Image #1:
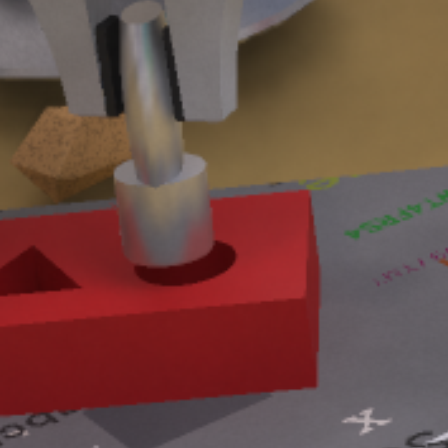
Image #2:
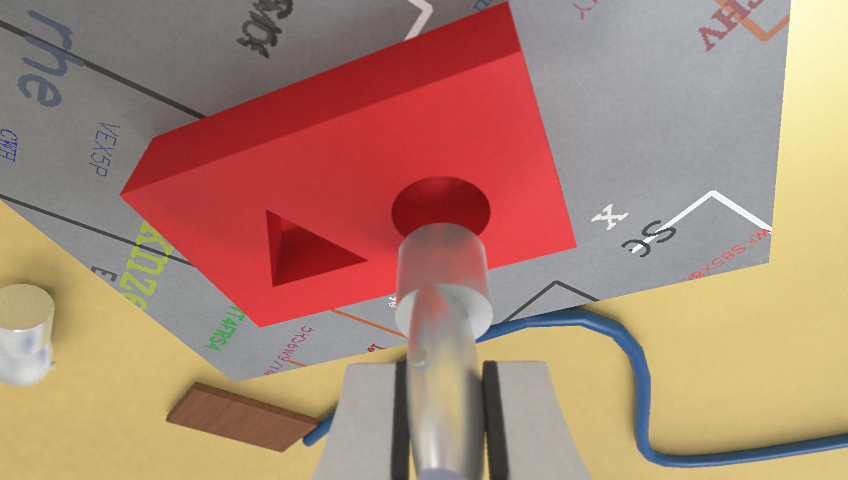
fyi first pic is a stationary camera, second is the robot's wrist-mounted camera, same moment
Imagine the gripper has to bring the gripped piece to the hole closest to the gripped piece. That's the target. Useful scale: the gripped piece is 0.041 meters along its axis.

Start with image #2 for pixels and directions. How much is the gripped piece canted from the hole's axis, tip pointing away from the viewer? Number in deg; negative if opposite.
+4

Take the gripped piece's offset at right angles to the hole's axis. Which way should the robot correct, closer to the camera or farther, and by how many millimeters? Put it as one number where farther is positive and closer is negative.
-5.0 mm

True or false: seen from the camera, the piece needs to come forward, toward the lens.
True
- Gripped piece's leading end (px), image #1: (169, 249)
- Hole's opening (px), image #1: (185, 261)
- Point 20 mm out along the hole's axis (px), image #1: (168, 153)
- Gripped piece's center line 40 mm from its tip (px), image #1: (142, 19)
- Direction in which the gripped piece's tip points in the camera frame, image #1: [0.09, 0.94, 0.32]
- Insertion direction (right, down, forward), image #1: [0.12, 0.92, 0.38]
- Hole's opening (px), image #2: (440, 214)
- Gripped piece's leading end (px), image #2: (441, 254)
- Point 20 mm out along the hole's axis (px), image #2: (443, 306)
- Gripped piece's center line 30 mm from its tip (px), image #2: (447, 407)
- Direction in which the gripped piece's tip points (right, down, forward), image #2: [0.00, -0.67, 0.74]
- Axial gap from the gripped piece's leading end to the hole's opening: 4.8 mm
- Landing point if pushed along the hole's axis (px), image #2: (440, 234)
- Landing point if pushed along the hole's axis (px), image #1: (173, 275)

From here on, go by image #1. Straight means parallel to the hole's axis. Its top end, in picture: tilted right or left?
right
